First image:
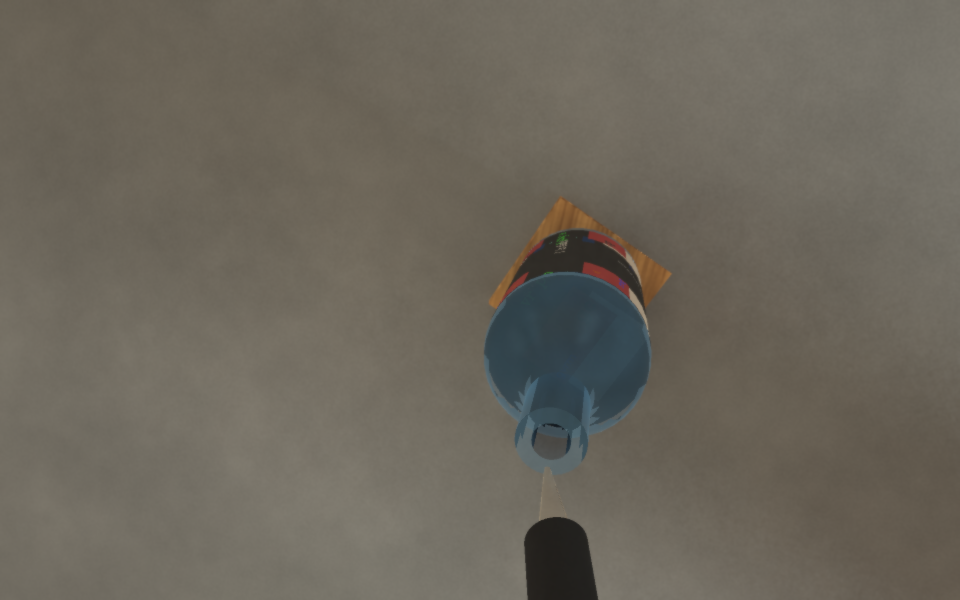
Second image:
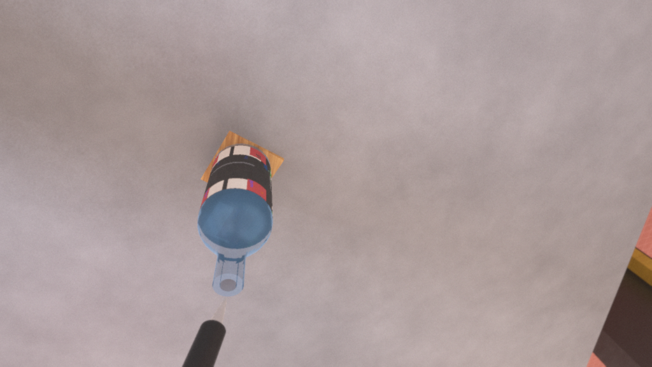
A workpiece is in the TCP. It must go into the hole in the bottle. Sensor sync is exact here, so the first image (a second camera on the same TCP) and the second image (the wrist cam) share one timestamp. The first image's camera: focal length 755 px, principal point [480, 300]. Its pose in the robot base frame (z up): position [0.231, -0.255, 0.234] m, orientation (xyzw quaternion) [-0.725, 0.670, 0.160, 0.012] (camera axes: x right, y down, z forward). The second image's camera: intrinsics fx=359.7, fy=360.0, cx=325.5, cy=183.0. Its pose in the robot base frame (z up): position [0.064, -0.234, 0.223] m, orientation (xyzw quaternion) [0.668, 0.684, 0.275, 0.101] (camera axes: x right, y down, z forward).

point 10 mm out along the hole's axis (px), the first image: [546, 468]
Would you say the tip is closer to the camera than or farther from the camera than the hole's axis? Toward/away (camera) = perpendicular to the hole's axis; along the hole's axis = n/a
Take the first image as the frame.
farther
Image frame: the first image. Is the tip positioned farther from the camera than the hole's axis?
yes
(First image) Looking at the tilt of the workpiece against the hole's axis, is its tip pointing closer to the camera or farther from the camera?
closer
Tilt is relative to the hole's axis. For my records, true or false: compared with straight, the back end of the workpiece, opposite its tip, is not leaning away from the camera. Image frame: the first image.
False
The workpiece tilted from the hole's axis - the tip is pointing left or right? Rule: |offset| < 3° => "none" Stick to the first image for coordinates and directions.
left
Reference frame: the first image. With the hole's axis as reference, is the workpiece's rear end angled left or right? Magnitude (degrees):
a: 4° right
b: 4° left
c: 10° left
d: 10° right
d
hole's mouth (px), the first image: [551, 441]
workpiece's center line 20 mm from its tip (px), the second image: [210, 335]
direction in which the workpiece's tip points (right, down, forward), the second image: [0.00, -0.34, 0.94]
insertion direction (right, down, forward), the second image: [-0.15, -0.47, 0.87]
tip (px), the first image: [547, 469]
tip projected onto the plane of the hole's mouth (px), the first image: [551, 447]
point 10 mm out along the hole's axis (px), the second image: [225, 303]
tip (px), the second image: [226, 298]
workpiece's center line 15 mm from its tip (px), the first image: [554, 530]
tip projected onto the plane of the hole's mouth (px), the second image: [227, 283]
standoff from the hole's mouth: 8.2 mm
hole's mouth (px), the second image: [228, 285]
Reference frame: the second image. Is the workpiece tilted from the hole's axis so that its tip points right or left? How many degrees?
10° right
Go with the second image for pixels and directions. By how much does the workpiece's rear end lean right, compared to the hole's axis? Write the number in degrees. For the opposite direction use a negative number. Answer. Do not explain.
-10
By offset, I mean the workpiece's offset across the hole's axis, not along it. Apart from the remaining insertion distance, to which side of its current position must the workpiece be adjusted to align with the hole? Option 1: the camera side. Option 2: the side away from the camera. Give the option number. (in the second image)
2
